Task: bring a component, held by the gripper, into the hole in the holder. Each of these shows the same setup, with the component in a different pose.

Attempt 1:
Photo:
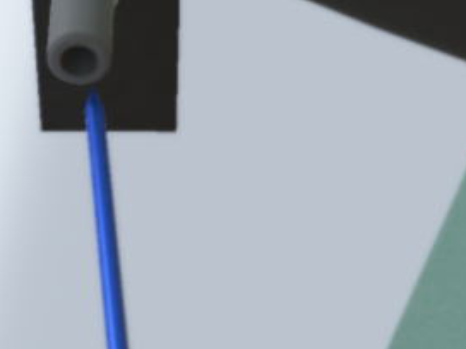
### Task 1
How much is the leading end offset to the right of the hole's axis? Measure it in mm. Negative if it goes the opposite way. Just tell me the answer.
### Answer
+1.5
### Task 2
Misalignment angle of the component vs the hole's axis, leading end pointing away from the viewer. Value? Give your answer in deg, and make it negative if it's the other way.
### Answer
-2
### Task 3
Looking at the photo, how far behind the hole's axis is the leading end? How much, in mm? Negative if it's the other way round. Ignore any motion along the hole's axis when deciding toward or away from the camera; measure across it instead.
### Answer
+3.1
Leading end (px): [92, 88]
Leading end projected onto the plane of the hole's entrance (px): [92, 87]
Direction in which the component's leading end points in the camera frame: [-0.08, -0.87, 0.49]
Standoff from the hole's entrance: 0.2 mm

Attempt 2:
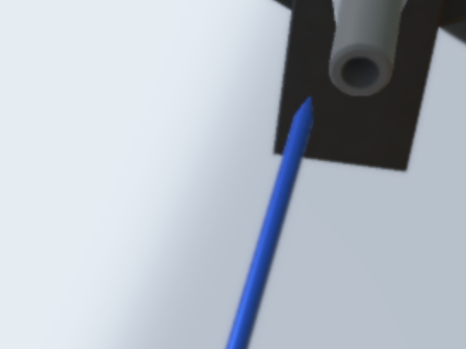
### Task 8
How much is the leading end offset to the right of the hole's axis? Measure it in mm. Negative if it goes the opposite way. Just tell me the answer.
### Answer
-4.3
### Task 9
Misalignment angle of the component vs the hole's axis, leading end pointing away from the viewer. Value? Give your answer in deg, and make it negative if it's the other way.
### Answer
-6
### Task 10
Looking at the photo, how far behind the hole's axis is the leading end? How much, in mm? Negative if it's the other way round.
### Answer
-1.0
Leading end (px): [309, 98]
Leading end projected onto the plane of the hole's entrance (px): [317, 58]
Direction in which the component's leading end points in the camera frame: [0.28, -0.84, 0.45]
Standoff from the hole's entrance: 6.0 mm

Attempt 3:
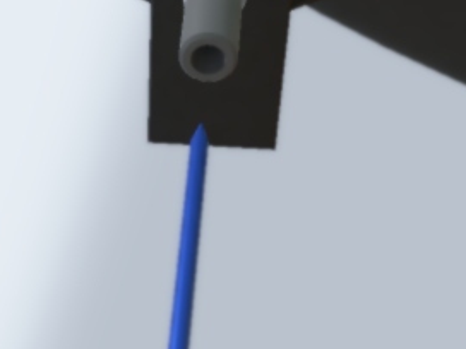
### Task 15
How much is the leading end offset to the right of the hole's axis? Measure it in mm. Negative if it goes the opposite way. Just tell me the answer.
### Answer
0.0
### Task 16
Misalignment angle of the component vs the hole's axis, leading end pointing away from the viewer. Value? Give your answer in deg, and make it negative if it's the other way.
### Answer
0
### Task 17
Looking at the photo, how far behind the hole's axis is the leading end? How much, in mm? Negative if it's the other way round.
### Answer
0.0
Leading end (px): [201, 124]
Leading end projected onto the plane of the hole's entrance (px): [208, 59]
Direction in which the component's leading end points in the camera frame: [0.11, -0.82, 0.56]
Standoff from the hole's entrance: 10.2 mm

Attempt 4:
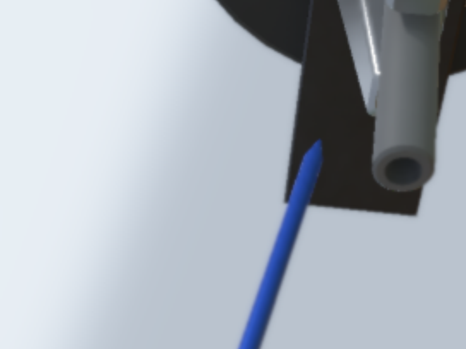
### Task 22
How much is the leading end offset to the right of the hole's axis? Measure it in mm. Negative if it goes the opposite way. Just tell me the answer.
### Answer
-8.5
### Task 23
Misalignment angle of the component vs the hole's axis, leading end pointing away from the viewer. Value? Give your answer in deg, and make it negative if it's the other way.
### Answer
+2
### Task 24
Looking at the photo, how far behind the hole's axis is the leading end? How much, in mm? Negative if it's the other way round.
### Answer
-3.9
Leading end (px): [319, 140]
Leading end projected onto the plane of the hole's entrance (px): [319, 139]
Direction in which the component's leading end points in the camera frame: [0.31, -0.79, 0.53]
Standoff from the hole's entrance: 0.2 mm

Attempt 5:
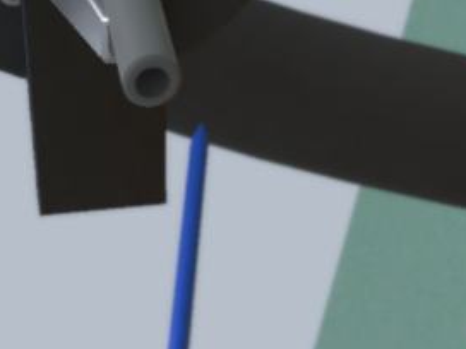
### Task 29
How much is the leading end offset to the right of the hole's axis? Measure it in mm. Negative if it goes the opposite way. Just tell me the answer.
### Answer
+3.8
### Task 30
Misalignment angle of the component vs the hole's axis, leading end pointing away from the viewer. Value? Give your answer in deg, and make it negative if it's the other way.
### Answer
-2
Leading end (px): [201, 124]
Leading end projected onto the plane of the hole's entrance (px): [188, 78]
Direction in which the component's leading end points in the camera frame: [0.11, -0.82, 0.56]
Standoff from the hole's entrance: 8.4 mm

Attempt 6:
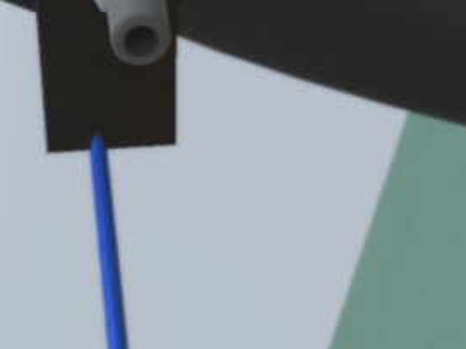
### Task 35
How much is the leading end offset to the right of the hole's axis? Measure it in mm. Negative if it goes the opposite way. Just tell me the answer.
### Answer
-5.7
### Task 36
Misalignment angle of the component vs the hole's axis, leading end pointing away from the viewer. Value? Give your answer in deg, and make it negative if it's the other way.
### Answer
0
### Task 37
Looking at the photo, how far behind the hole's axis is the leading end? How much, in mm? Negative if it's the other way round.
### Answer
+4.3
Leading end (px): [96, 134]
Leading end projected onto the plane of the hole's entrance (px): [91, 83]
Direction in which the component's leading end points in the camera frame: [-0.07, -0.81, 0.58]
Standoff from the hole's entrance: 8.3 mm
